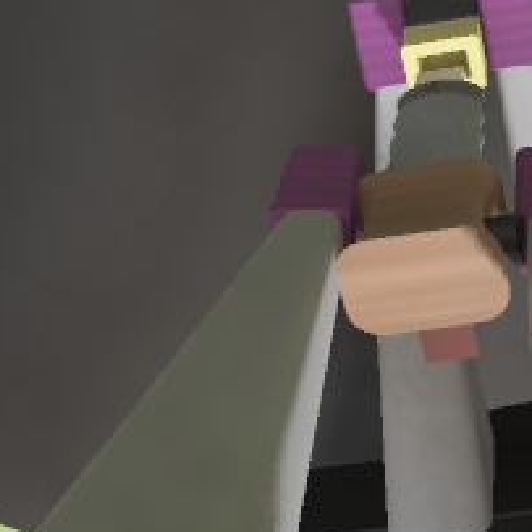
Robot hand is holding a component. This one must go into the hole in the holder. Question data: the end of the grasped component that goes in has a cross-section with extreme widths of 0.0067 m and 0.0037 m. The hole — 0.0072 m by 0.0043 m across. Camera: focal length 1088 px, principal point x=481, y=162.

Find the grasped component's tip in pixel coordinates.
x=442, y=81

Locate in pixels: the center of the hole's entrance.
x=443, y=67

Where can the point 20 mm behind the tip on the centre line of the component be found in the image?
x=436, y=146

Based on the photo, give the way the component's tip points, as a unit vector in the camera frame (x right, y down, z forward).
[0.01, -0.47, 0.88]

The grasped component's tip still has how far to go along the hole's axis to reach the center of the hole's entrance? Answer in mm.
6.6 mm

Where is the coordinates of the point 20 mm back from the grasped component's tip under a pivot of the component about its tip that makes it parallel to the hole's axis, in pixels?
x=437, y=148

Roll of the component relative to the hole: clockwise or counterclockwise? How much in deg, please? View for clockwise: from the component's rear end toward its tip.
0°

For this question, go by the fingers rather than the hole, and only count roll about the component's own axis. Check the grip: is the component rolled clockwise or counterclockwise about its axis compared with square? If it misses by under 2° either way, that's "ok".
counterclockwise

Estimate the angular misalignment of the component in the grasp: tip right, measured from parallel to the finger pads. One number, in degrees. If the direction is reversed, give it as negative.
0

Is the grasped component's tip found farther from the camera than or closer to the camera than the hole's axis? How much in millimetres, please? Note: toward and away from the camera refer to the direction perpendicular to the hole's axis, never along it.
0.8 mm closer
